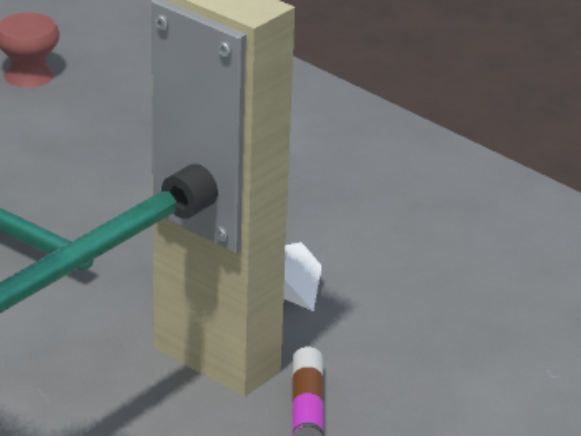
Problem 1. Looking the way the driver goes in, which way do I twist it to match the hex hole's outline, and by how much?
Clockwise, 21°
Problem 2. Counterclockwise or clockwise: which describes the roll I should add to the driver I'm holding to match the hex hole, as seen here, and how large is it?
Clockwise, 21°.
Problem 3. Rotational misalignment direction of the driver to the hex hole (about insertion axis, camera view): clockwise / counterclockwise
counterclockwise
